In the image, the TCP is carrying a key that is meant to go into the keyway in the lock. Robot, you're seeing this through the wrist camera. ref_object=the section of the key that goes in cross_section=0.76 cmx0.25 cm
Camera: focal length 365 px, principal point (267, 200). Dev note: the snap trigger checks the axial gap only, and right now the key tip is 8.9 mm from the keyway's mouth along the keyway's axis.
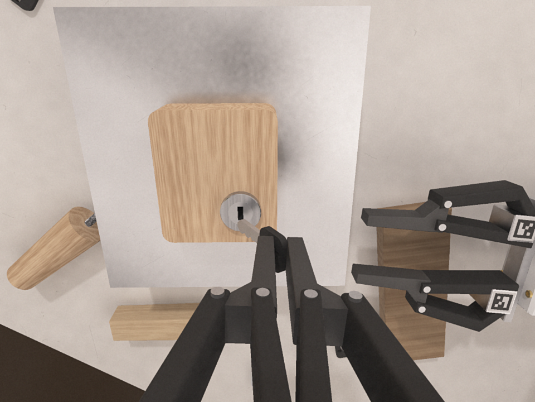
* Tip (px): (239, 223)
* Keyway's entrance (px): (240, 213)
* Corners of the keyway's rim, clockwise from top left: (237, 206), (243, 206), (243, 220), (237, 220)
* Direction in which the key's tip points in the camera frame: [-0.57, -0.34, 0.75]
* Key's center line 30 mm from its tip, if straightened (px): (235, 253)
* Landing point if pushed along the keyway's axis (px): (240, 216)

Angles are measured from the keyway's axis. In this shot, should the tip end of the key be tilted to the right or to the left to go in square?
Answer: It should be tilted to the right.

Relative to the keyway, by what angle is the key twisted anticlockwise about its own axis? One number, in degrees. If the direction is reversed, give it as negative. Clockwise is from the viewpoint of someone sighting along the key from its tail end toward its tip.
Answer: -3

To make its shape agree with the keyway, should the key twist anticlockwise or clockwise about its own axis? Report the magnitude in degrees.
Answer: Anticlockwise, 3 deg

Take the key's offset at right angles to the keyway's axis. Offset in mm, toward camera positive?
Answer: -2 mm

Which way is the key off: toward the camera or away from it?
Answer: Away from the camera, 2 mm.
